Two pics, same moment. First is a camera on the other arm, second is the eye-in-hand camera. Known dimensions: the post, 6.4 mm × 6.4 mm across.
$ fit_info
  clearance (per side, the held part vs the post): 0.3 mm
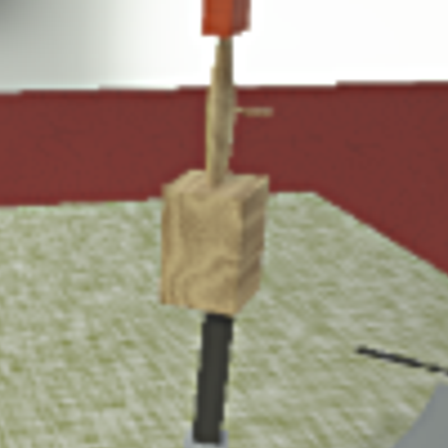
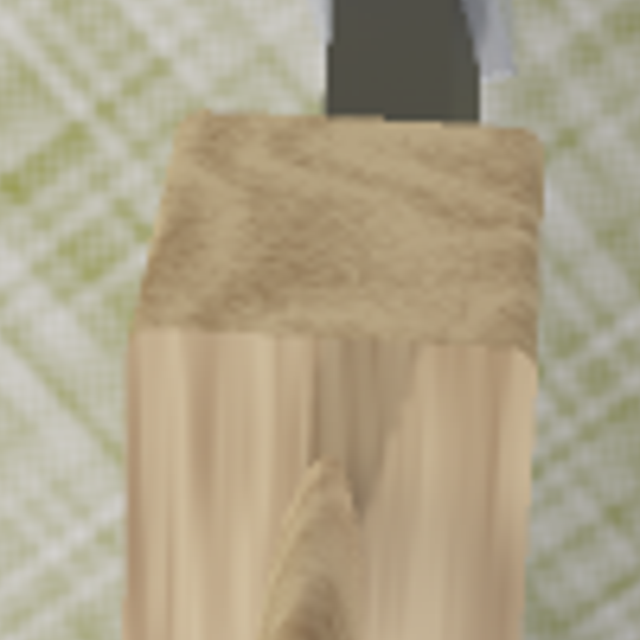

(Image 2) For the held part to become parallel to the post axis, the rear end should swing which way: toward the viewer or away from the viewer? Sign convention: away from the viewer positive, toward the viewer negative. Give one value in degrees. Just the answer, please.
-1
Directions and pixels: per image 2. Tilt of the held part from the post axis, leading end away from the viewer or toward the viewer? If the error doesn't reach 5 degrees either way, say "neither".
neither
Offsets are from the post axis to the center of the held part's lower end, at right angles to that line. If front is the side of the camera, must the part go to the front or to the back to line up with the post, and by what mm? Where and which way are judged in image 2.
To the front, 0.7 mm.
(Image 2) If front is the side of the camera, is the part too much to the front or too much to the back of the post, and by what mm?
Too much to the back, 0.7 mm.
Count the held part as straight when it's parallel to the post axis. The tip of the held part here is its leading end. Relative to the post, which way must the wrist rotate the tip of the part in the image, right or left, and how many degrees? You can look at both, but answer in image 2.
Left, 2 degrees
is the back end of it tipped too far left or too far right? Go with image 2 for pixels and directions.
left
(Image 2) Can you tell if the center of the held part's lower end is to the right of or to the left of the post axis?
Left
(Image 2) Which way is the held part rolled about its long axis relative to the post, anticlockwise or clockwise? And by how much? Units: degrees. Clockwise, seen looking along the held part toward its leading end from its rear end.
17 degrees clockwise
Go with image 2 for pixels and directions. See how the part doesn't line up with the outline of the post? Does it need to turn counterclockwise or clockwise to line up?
counterclockwise
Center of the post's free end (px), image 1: (219, 311)
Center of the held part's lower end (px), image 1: (210, 296)
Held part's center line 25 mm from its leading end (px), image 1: (217, 178)
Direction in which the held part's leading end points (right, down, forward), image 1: [0.02, 0.89, 0.46]
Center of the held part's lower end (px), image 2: (355, 285)
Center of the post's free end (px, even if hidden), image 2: (401, 244)
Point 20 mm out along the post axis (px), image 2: (398, 428)
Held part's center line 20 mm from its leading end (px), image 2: (331, 479)
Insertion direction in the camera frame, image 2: [-0.02, -0.49, 0.87]
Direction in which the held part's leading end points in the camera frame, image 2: [0.02, -0.50, 0.87]
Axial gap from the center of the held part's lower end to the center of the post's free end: 3.2 mm
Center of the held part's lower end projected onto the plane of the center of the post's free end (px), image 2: (356, 257)
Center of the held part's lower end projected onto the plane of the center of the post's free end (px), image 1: (208, 310)
